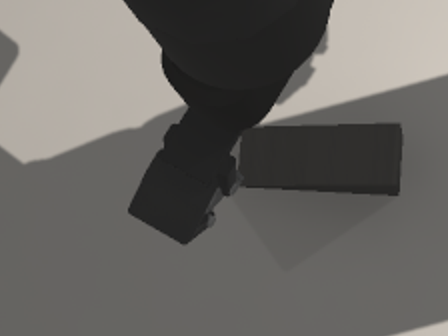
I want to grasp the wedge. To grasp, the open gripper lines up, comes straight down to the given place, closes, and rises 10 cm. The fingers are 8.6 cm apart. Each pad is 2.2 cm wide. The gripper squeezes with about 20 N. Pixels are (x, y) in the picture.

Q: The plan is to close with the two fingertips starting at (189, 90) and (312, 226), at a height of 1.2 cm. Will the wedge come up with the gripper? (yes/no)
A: no
